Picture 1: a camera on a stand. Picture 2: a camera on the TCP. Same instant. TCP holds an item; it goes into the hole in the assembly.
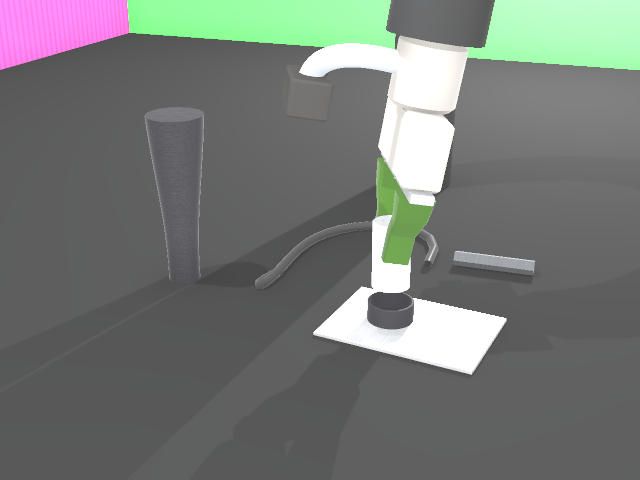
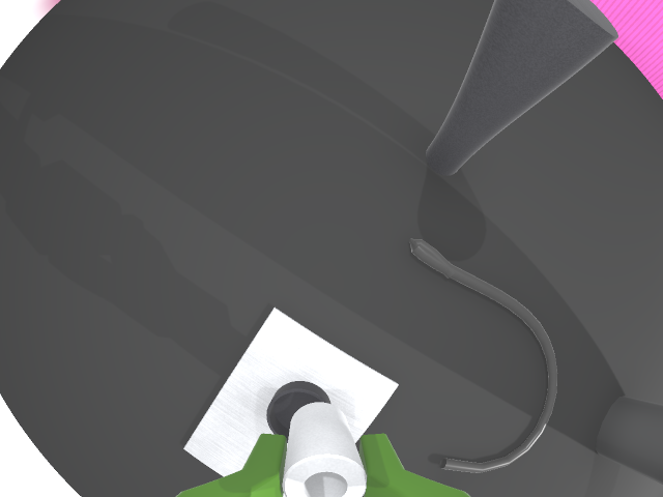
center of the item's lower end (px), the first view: [390, 285]
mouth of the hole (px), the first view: [390, 300]
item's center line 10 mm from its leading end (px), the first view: [390, 271]
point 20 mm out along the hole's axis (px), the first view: [392, 272]
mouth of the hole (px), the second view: [299, 418]
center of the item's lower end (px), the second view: [319, 427]
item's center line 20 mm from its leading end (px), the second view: [321, 448]
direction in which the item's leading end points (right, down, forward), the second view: [-0.06, 0.17, 0.98]
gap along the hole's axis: 6.3 mm
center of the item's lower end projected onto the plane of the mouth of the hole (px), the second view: [319, 421]
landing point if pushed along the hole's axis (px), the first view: [390, 294]

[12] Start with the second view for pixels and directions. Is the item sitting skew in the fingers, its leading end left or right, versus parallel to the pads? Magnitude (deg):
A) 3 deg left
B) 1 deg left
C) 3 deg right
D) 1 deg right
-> A

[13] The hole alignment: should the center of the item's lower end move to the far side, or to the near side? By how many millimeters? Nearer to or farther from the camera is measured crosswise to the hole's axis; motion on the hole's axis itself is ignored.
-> 0.3 mm to the near side

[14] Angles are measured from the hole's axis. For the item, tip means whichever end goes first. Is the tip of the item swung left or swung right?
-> It's swung left.

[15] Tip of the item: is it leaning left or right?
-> Left.

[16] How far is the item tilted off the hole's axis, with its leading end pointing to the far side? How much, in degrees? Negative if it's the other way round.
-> +1
